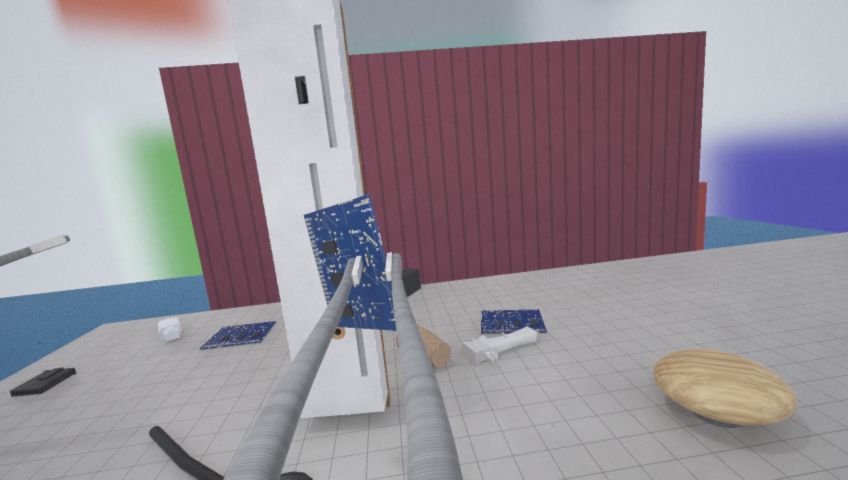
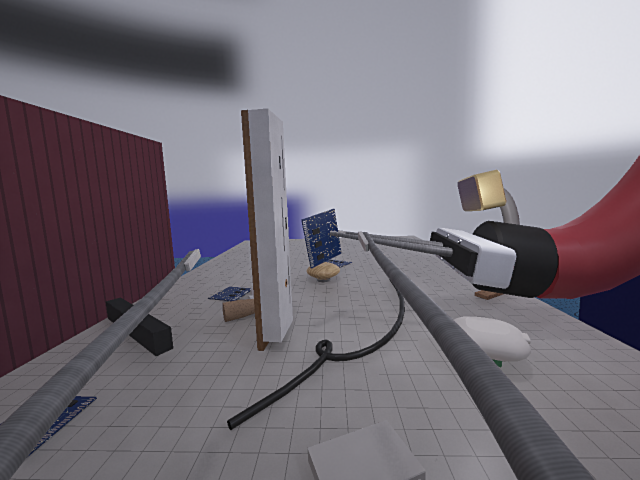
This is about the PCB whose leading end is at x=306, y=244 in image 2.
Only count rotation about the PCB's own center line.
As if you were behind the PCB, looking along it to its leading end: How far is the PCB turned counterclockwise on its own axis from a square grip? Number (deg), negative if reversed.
10
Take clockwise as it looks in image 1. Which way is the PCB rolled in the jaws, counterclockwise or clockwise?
Counterclockwise
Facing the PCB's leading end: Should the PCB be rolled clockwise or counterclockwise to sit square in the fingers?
Counterclockwise
